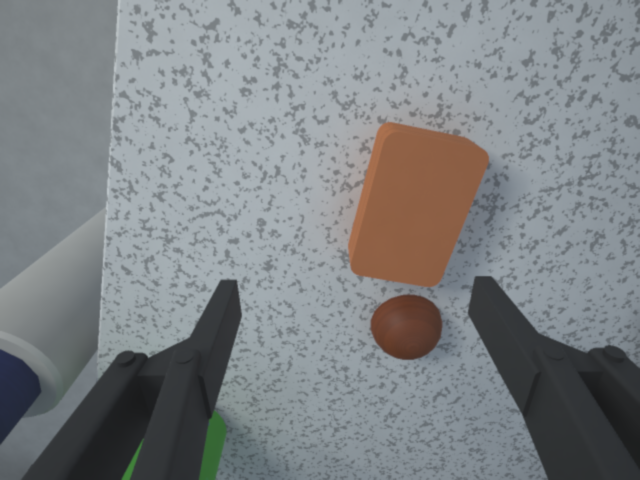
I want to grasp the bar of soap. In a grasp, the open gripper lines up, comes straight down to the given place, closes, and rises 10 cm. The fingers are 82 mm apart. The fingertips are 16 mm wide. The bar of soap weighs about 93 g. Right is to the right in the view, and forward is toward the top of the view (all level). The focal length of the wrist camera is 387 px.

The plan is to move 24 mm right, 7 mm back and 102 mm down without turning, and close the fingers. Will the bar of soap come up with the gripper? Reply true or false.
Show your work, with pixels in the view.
Open fingertips: (312, 206) and (450, 204)
Their height above the table: 4 mm
Way in: a finger hits the bar of soap at (460, 232).
Answer: false

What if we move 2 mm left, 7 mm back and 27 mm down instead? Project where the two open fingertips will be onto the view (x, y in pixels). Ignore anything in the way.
(249, 274) and (442, 271)

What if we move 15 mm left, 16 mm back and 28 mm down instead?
(221, 289) and (408, 286)

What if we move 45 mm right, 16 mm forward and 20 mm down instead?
(362, 233) and (579, 229)

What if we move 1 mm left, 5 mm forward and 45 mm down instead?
(255, 230) and (436, 227)

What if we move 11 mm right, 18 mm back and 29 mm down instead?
(279, 294) and (465, 291)

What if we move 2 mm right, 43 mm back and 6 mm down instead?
(256, 373) and (451, 371)

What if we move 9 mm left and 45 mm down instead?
(237, 239) and (416, 237)
